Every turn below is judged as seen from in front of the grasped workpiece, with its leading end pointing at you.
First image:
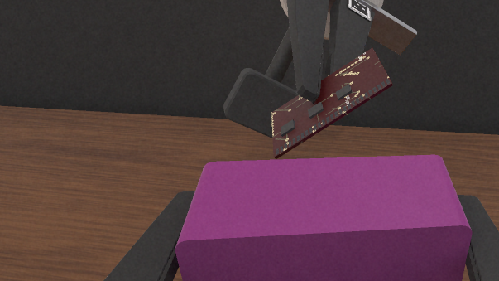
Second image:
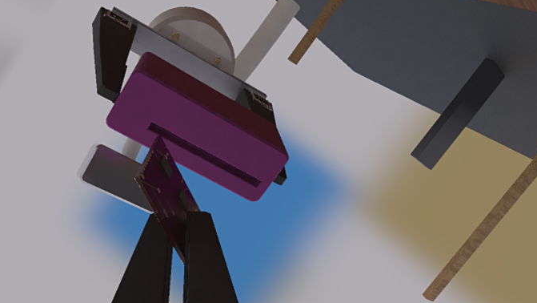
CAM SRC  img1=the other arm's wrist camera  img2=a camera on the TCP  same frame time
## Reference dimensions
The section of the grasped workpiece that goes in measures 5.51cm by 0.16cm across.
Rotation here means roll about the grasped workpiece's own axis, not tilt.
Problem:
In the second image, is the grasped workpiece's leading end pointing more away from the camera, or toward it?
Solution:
away
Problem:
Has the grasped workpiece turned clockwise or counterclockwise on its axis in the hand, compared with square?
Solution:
clockwise
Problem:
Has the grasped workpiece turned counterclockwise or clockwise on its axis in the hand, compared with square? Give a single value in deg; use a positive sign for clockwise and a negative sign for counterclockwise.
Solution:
+26
